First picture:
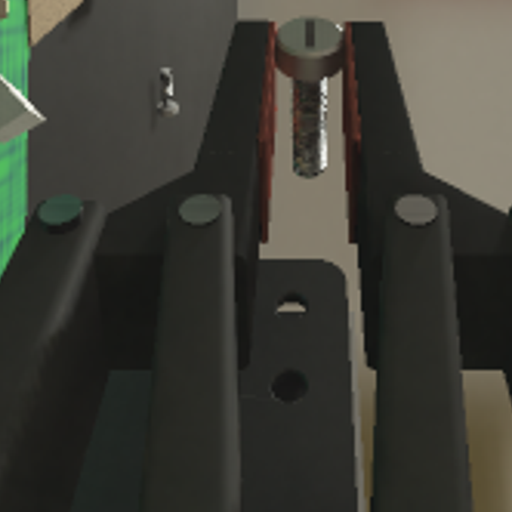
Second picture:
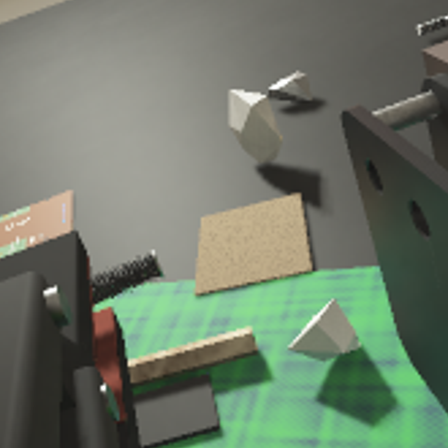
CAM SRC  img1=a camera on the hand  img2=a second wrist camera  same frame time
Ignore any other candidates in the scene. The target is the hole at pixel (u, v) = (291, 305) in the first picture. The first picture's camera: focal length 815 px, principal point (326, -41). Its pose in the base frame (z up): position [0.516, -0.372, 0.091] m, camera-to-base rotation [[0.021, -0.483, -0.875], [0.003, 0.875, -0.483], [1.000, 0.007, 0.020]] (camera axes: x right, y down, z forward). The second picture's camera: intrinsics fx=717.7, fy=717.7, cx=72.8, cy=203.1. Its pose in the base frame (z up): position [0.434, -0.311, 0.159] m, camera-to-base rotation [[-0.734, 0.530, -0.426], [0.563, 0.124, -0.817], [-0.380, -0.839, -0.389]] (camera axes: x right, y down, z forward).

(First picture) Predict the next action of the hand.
Swing the grasped fastener's back end 4.0° further from the camera, pivoting on its tip. Move the grasped fastener 3.4 mm to the left and 9.5 mm further from the camera. Then guide it straight in.
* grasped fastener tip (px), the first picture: (309, 167)
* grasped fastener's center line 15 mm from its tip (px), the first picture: (309, 100)
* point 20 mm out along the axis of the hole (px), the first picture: (291, 232)
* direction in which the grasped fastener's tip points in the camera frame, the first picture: [-0.01, 0.88, 0.48]
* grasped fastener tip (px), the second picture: (158, 263)
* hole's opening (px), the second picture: (374, 176)
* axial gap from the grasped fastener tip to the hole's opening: 43.6 mm
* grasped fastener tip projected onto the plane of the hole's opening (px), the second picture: (390, 180)
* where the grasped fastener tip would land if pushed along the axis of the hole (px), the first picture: (307, 343)
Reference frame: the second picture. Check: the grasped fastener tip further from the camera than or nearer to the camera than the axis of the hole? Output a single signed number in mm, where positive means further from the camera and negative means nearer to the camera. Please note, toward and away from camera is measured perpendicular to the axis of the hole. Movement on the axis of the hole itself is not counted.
-9.9
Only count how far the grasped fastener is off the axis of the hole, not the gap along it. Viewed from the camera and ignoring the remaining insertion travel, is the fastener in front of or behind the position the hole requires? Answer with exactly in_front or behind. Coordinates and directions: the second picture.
in_front
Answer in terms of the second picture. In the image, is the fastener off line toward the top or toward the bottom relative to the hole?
Toward the bottom
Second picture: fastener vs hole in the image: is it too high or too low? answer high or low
low
